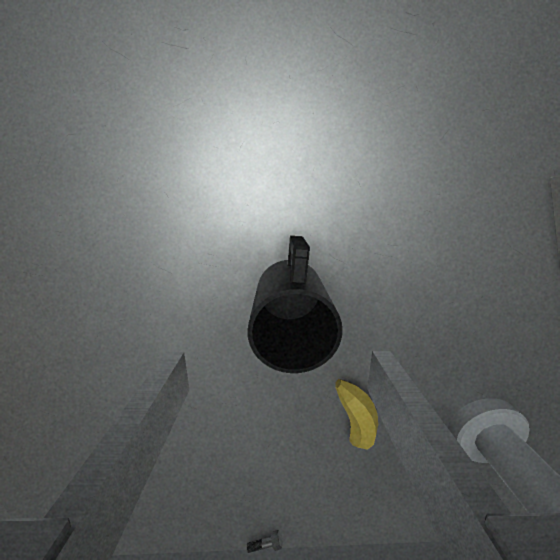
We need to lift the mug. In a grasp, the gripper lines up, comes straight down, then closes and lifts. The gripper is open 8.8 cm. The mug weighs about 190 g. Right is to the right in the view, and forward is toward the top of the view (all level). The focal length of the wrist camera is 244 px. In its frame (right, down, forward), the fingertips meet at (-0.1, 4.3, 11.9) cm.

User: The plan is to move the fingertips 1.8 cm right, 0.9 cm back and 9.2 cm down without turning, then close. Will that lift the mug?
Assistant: Yes
